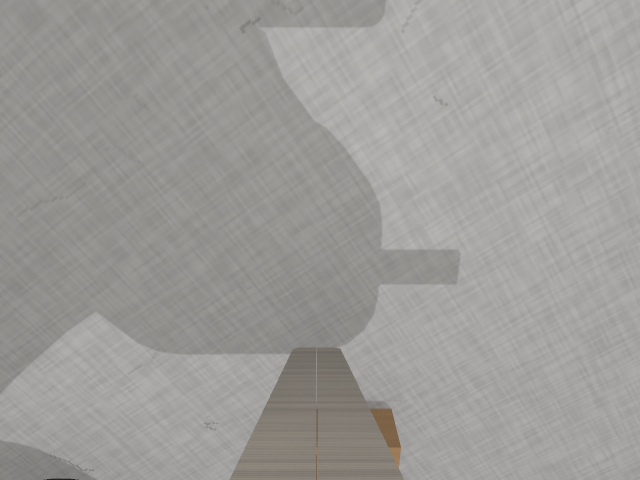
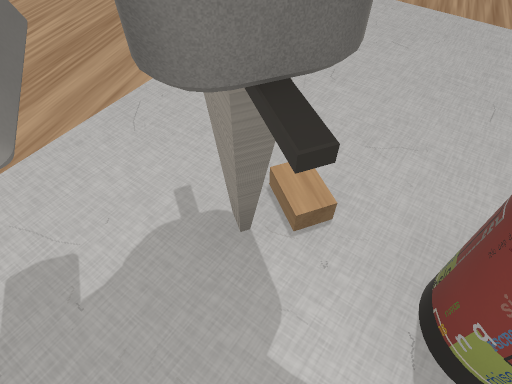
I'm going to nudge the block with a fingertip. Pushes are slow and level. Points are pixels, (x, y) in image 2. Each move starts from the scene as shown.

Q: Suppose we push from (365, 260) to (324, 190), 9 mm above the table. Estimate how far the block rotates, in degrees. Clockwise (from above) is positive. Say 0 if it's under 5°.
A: -30

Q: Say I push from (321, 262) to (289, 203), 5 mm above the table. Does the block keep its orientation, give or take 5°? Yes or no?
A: No

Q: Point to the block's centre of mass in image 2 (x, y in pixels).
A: (300, 192)

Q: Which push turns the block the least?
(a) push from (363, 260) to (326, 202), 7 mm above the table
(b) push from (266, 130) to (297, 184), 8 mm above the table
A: (b)

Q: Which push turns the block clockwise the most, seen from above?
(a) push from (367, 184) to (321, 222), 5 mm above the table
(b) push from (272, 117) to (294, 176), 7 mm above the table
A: (a)
